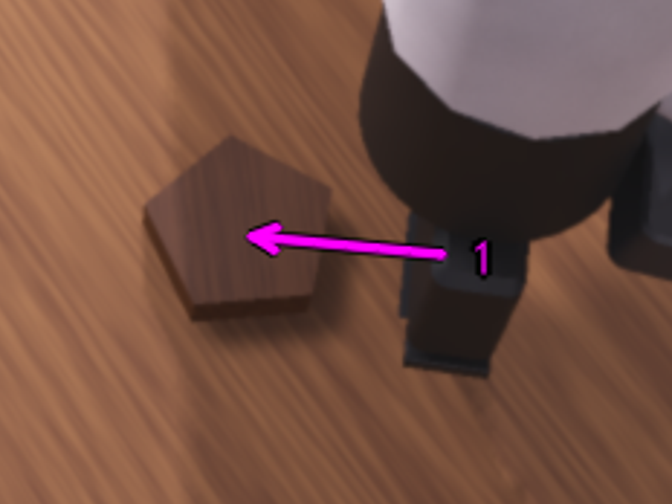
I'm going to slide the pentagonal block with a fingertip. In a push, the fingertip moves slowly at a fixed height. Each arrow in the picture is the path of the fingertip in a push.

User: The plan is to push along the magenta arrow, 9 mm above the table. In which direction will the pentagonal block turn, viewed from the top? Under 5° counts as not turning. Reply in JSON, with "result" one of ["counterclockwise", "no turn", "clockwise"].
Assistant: {"result": "no turn"}

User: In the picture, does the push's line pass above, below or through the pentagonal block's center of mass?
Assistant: Through it

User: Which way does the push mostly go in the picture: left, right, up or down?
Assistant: left

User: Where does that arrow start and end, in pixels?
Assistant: From [441, 254] to [252, 236]
